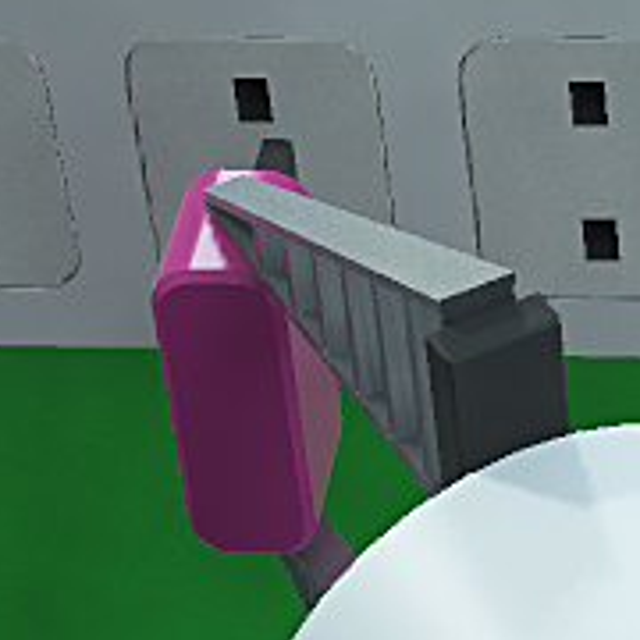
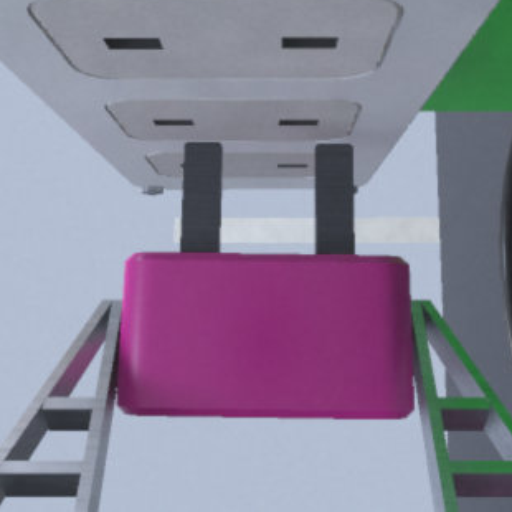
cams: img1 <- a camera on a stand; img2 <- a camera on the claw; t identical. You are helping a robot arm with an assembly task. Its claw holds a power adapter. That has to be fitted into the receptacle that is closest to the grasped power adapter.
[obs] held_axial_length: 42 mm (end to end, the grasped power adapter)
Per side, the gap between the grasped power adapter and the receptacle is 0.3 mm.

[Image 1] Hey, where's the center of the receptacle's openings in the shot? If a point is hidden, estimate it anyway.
(263,168)
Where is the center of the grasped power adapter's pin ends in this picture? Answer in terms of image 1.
(290,225)
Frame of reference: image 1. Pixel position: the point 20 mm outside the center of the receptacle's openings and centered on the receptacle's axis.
(234,258)
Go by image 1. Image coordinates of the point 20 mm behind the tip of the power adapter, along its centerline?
(264,314)
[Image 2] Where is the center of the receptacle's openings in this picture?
(236,122)
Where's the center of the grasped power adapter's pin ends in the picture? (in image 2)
(268,144)
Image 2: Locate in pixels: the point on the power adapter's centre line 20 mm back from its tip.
(267,265)
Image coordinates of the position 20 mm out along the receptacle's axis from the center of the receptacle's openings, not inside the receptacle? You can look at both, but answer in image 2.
(234,237)
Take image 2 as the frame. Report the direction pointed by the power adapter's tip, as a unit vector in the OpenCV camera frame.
[0.01, -0.96, 0.30]
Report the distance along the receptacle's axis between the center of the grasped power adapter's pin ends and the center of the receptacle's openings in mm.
4.7 mm
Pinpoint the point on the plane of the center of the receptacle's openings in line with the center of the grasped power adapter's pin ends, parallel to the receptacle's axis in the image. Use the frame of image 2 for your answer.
(268,117)
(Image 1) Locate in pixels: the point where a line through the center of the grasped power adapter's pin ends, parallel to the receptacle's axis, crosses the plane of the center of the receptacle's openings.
(297,204)
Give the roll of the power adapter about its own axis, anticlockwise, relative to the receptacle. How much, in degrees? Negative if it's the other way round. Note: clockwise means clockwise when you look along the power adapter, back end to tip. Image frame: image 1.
0
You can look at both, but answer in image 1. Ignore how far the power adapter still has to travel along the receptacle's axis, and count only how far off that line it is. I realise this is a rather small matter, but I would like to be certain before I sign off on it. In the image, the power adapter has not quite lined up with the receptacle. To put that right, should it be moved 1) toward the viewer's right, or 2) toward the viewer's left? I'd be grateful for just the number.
2
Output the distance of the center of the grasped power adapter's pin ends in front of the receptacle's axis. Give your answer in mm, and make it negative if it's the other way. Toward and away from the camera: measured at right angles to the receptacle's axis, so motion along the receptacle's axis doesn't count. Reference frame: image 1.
-4.0
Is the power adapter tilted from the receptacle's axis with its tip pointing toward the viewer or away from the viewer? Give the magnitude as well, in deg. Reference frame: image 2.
1° away
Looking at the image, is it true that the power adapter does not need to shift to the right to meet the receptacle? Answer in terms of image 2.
Yes
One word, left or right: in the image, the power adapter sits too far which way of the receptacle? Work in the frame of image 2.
right
